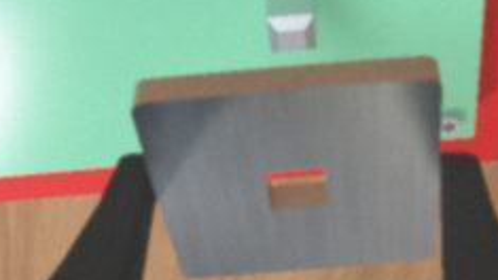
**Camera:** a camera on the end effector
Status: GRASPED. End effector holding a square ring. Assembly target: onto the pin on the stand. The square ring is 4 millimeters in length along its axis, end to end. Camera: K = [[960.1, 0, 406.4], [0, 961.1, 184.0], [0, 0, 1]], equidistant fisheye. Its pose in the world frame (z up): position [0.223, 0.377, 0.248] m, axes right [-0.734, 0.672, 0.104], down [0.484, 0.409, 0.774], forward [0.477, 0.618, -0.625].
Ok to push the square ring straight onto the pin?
Yes. It's lined up and straight, so slide it straight on.

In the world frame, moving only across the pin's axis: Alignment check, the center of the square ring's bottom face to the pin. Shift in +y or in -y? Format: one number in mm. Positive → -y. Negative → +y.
0.0

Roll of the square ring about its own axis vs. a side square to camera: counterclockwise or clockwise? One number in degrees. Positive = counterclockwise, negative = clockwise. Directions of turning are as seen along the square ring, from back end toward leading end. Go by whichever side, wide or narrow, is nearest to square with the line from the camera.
+4

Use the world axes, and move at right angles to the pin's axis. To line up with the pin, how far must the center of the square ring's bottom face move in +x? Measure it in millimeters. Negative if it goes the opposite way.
0.0

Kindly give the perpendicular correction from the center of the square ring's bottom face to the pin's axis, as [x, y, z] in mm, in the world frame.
[0.0, 0.0, 0.0]

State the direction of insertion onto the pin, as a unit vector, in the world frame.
[0.00, 0.00, -1.00]

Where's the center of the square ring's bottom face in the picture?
(296,164)

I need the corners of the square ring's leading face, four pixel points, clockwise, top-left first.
(130,78), (438,52), (432,235), (184,255)

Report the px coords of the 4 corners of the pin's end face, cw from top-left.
(277,31), (304,29), (306,49), (280,51)

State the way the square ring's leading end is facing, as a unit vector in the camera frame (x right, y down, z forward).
[-0.10, -0.77, 0.62]

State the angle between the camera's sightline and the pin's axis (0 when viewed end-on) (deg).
42

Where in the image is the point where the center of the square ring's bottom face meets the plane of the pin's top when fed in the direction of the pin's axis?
(292,40)
